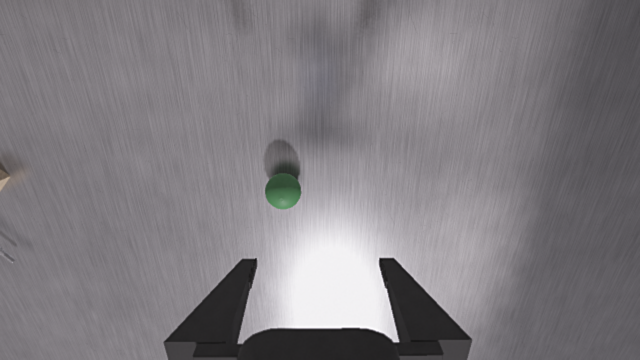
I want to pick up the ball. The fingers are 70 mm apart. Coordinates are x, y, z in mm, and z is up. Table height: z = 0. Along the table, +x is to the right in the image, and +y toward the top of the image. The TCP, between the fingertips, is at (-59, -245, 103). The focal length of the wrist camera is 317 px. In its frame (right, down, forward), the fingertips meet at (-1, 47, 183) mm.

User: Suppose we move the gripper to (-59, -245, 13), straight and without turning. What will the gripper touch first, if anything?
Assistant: The ball

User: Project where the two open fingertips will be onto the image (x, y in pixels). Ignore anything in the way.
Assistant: (275, 192) and (359, 192)

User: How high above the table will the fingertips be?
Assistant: 13 mm
